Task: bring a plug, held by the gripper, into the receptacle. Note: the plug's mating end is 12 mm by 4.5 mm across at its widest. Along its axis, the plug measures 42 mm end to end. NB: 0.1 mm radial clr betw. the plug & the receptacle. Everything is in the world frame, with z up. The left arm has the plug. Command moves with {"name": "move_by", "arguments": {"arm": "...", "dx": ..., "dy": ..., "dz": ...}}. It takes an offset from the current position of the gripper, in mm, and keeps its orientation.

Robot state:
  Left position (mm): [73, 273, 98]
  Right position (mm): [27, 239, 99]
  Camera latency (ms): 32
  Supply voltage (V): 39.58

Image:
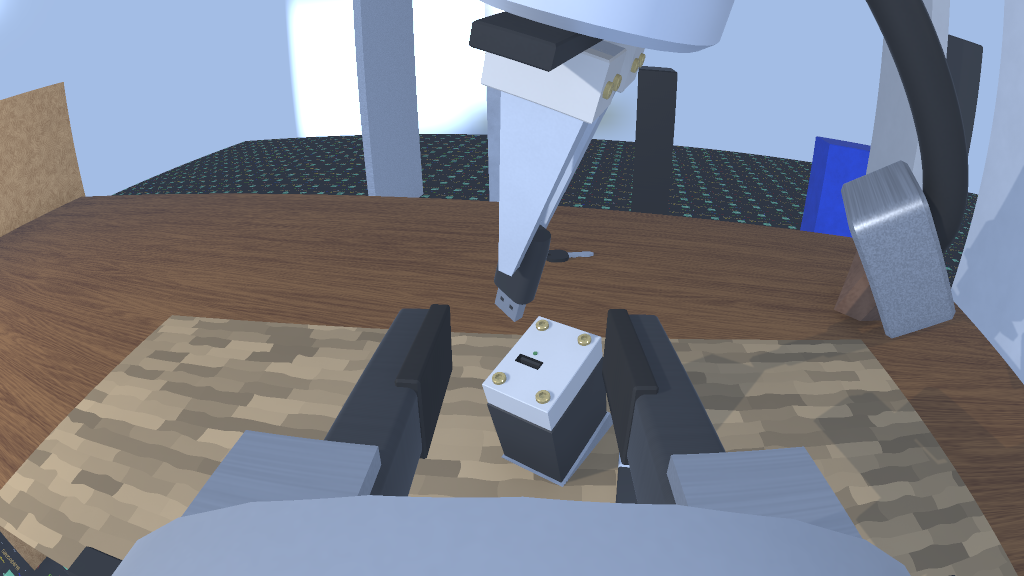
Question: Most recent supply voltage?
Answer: 39.58 V
